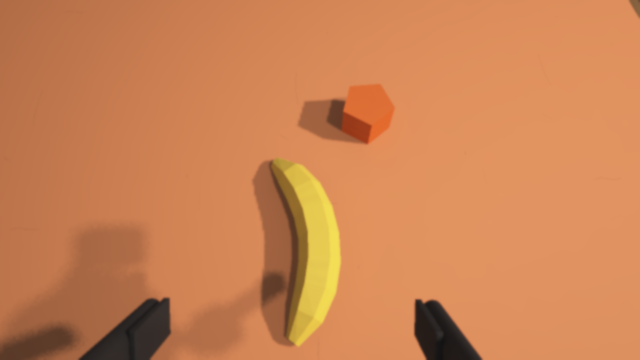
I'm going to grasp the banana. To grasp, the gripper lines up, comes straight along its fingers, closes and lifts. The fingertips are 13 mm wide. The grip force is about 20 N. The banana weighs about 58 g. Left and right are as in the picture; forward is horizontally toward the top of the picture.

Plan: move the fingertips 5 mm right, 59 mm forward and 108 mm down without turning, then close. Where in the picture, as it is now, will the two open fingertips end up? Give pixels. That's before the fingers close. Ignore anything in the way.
(249, 239) and (377, 240)

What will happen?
The fingers miss it, and close on air.
